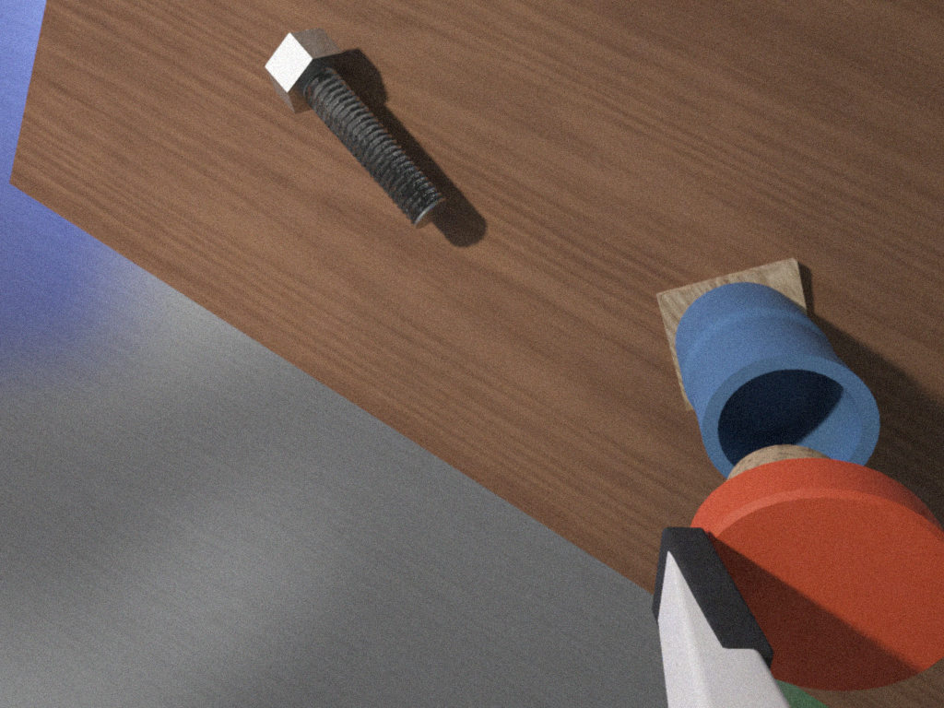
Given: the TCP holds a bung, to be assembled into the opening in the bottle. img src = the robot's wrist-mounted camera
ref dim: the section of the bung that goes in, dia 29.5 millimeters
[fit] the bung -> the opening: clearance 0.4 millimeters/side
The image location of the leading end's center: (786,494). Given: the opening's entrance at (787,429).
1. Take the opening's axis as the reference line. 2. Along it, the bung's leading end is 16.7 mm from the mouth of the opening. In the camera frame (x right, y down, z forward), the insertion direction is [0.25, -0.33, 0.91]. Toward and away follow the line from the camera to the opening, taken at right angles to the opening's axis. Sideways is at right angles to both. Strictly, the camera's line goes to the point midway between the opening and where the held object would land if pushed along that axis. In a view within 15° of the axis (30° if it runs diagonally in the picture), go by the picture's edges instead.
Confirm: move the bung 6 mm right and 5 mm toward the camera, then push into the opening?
Not yet. Swing the bung's back end 3° right, pivoting on its leading end. Then make that move, and guide it straight in.
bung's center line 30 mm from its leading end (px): (821,596)
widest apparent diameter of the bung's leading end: 126 px
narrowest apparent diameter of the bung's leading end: 97 px
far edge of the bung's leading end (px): (808,539)
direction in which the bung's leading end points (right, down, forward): [0.29, -0.34, 0.89]
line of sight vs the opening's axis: 29°
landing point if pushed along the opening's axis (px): (768,456)
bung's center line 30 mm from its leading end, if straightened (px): (830,594)
